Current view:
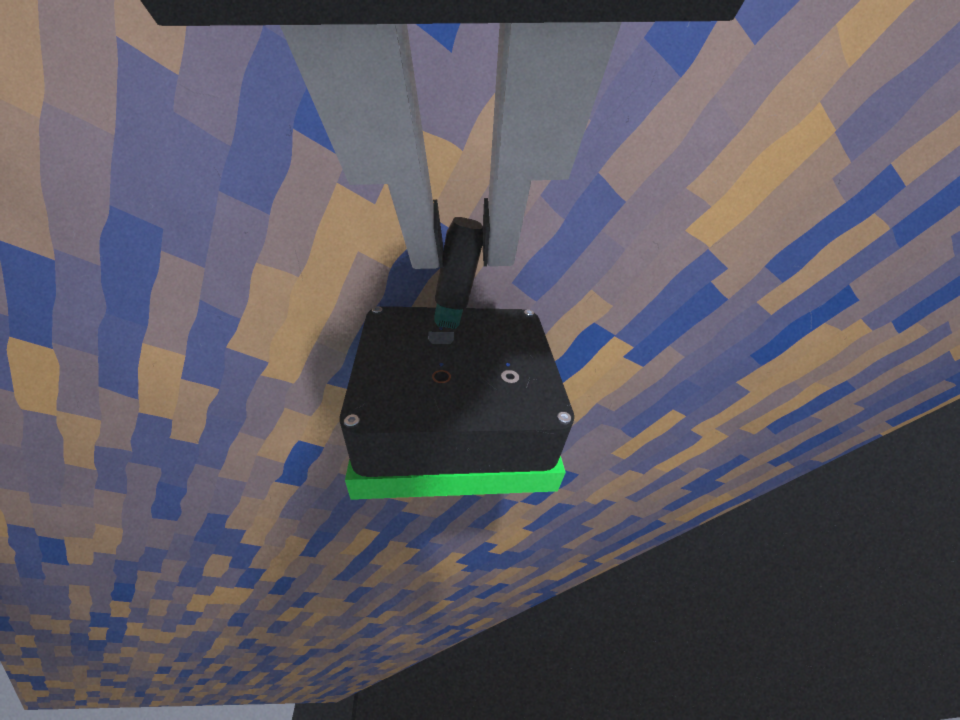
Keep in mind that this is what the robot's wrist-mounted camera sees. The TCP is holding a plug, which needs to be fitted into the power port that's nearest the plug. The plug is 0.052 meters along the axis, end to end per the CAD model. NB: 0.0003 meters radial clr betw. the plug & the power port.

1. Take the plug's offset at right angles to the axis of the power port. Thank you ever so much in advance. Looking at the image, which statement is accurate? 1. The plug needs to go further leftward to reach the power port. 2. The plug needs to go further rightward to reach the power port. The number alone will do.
1

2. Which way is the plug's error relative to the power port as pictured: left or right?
Right

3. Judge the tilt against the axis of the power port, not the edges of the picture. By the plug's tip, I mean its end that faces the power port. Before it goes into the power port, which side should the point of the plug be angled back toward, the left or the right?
It should be angled back toward the right.

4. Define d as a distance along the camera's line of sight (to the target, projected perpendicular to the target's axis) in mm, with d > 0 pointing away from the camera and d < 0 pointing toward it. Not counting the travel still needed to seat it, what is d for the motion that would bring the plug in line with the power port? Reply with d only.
-2.7

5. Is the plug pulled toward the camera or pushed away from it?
pushed
